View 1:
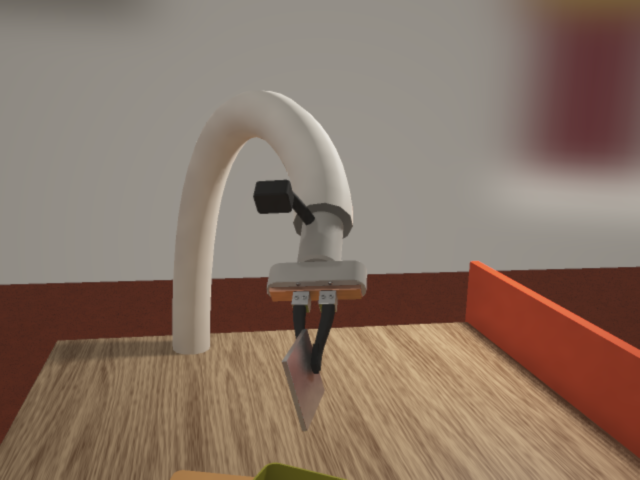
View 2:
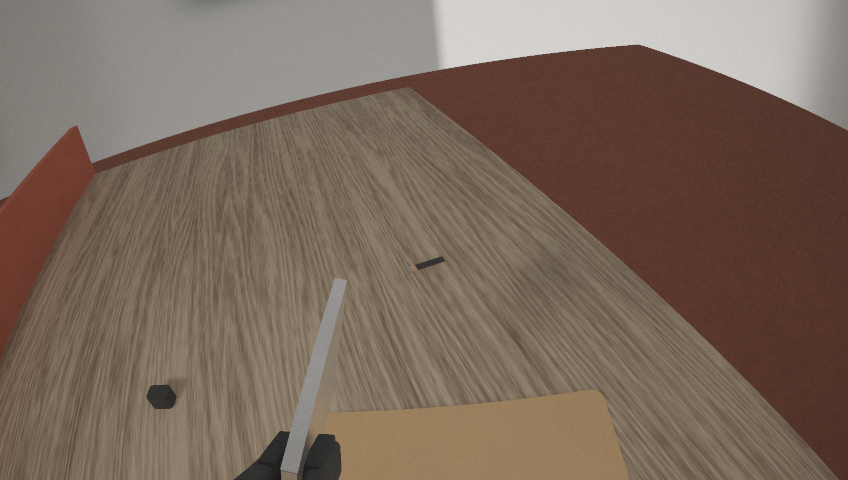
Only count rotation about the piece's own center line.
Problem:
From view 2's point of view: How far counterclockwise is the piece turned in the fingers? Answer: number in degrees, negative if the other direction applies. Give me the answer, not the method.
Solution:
-11
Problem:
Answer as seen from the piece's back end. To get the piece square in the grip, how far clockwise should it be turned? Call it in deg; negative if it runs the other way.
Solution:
-11
